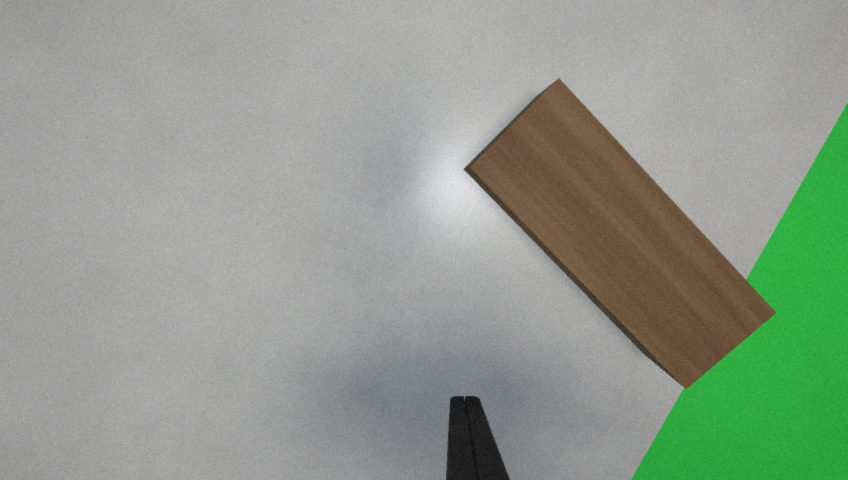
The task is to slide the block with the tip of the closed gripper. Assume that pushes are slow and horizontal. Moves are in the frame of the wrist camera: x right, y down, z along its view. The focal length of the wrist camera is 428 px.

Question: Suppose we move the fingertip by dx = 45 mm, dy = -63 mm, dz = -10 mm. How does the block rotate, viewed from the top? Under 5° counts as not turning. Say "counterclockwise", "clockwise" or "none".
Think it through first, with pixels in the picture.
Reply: The push goes from (464, 401) to (615, 205).
In the picture, it goes mostly up.
The center of mass is at (607, 235). Projected to the push's height, it's at (611, 236).
The push's line passes left of the center of mass.
Pushing up, left of the center of mass, turns it clockwise.
Answer: clockwise

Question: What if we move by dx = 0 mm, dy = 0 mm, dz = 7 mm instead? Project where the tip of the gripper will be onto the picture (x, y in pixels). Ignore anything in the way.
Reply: (462, 394)

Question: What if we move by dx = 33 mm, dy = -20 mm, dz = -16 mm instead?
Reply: (583, 351)

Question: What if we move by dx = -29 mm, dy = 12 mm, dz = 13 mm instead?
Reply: (379, 422)
